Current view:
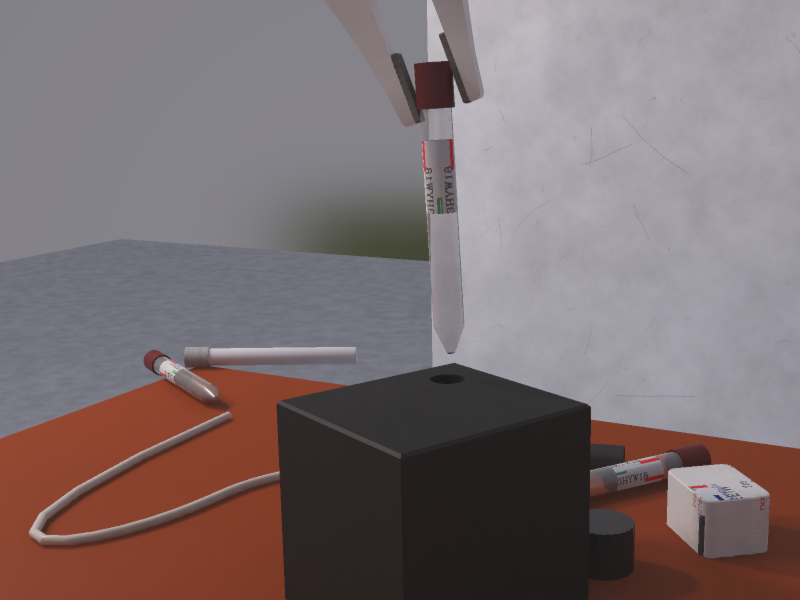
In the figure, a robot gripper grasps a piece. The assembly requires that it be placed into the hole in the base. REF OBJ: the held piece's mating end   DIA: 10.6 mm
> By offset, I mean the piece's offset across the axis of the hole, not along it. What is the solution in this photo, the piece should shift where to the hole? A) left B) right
A
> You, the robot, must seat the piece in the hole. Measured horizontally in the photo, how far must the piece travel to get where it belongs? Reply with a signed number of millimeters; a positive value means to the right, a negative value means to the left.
-1 mm
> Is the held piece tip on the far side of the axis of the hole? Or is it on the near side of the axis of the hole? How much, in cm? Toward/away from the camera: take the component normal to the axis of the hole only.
0.4 cm to the far side
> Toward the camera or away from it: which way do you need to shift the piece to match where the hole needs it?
Toward
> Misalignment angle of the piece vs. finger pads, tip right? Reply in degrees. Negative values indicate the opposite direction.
-17.3
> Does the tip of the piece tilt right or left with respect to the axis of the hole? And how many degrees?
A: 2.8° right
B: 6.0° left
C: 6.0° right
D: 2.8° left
A
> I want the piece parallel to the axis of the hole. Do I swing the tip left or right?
Left
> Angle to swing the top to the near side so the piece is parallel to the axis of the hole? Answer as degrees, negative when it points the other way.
2.4
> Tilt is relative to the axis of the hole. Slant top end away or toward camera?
toward
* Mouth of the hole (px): [447, 379]
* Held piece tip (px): [450, 353]
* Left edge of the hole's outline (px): [429, 379]
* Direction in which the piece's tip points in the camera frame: [0.07, 0.99, 0.16]
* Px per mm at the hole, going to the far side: 0.8
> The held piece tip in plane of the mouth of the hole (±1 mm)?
No
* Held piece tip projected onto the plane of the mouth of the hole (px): [451, 375]
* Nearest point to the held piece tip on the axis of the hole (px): [447, 356]
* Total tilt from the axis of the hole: 3.6°
